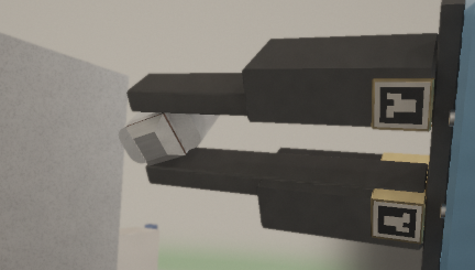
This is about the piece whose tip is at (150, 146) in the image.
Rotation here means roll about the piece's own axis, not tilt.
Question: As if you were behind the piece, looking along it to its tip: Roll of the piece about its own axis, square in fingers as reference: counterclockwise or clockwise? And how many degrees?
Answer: Clockwise, 19°
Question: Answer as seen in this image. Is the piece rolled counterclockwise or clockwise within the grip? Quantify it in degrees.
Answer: Counterclockwise, 19°
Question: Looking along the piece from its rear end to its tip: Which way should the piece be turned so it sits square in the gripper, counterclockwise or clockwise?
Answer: Counterclockwise
